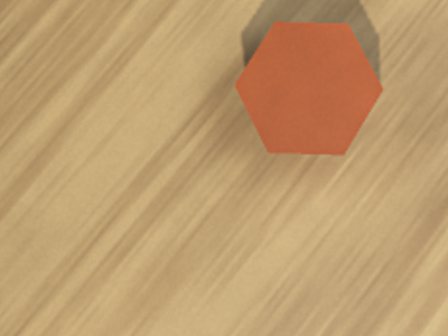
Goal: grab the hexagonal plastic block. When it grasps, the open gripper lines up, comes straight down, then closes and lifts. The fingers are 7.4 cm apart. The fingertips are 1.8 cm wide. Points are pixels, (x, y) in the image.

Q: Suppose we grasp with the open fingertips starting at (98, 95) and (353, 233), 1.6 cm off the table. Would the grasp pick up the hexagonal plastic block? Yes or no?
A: No
